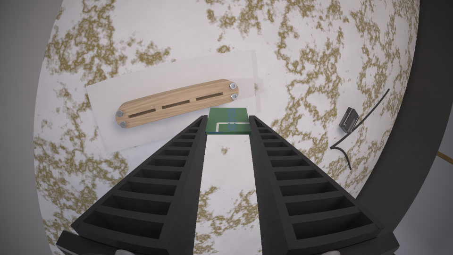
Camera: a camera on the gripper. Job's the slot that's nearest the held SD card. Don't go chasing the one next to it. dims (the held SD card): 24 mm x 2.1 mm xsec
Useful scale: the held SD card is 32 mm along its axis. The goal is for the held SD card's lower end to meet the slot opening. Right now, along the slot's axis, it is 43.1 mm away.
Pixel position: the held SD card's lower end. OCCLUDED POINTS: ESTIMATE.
[228, 108]
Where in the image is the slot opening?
[209, 96]
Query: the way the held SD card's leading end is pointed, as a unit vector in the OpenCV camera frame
[0.01, -0.48, 0.88]
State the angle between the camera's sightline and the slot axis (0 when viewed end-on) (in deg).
19
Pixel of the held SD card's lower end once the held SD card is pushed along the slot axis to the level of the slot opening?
[211, 96]
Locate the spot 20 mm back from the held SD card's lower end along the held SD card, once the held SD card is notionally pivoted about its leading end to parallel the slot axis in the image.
[240, 118]
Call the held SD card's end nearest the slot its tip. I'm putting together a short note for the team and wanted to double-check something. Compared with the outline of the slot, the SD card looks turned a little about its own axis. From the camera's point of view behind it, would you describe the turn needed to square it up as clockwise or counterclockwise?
Counterclockwise
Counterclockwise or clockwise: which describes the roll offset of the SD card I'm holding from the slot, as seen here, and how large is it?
Clockwise, 7°.
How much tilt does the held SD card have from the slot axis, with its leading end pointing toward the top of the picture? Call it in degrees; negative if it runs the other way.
7
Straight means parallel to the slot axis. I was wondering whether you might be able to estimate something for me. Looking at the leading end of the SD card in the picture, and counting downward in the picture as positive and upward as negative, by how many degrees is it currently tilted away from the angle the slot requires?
-7°
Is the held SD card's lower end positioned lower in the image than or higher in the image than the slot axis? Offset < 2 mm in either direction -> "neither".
neither
